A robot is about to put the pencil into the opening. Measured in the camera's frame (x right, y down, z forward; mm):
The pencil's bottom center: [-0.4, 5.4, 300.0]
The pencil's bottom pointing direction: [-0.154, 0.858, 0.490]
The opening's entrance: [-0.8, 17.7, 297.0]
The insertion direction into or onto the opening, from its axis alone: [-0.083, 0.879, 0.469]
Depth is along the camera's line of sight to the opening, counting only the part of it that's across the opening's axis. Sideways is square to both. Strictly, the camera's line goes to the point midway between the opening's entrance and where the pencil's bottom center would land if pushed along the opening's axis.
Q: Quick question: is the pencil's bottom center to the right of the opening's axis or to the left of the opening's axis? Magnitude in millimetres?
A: left, 0.7 mm

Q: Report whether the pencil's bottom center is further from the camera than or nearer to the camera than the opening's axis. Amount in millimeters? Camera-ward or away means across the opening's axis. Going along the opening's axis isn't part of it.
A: further, 8.4 mm

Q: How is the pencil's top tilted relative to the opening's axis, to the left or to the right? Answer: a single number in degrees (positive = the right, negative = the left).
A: +4

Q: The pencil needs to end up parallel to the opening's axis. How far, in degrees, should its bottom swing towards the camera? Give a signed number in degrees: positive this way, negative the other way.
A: +1
